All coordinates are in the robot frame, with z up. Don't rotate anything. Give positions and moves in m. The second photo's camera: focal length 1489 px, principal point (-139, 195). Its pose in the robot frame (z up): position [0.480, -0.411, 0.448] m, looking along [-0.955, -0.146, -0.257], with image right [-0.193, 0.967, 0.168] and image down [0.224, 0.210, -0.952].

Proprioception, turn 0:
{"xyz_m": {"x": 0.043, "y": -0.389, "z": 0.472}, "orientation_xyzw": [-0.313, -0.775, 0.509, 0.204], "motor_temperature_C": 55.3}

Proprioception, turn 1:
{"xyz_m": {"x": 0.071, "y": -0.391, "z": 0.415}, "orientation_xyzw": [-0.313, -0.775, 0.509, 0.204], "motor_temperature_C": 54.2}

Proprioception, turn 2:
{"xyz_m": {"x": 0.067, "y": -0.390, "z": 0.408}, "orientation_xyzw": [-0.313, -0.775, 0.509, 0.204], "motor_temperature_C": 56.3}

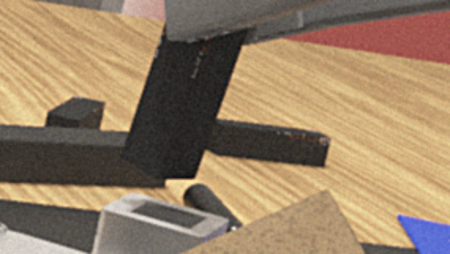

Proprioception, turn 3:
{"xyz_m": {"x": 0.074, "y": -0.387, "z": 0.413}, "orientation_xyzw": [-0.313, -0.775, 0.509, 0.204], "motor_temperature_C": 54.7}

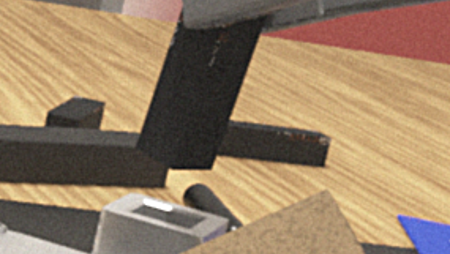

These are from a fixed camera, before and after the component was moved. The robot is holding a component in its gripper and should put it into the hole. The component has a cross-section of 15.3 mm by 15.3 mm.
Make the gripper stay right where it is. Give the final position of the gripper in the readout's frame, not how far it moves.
{"x": 0.074, "y": -0.387, "z": 0.413}

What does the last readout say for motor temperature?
54.7 C

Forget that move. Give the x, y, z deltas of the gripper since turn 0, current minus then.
{"x": 0.031, "y": 0.002, "z": -0.059}
